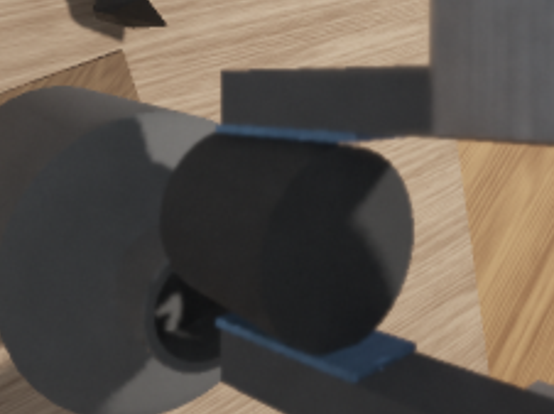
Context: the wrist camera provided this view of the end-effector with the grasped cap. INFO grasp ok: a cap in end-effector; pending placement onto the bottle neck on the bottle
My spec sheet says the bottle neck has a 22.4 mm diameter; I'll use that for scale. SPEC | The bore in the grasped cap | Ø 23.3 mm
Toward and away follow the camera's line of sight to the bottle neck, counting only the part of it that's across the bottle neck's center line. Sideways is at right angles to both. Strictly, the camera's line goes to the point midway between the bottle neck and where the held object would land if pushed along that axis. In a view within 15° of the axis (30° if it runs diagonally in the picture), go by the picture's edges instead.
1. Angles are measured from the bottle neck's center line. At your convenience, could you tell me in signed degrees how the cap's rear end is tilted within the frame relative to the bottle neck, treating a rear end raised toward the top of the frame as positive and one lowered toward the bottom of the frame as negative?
+4.1°

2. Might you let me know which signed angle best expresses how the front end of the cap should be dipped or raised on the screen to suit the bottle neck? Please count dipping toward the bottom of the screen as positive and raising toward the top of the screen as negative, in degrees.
-4.1°

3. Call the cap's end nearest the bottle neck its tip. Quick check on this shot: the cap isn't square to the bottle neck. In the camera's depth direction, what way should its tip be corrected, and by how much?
Away from the camera, 5.1°

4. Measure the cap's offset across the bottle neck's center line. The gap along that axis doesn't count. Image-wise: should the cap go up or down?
Down

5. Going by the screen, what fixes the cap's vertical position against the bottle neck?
Bring it lower
